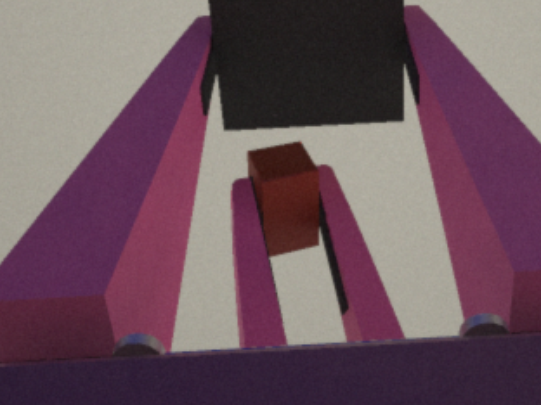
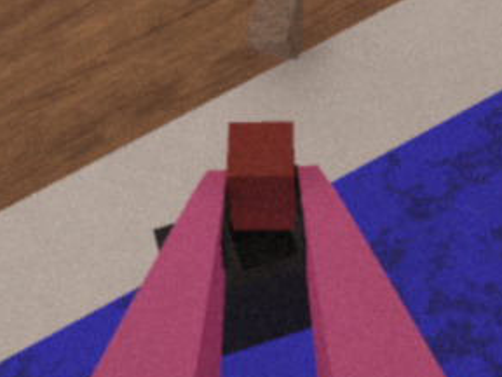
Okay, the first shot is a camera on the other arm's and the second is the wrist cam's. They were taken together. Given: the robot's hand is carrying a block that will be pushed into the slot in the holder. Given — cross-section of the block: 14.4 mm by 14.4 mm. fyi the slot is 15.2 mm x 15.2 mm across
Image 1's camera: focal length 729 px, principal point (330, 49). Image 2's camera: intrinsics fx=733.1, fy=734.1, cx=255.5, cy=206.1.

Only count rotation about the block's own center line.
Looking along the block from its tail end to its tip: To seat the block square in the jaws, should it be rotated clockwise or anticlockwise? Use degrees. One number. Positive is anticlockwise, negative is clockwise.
+3

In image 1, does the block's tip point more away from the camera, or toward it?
Toward
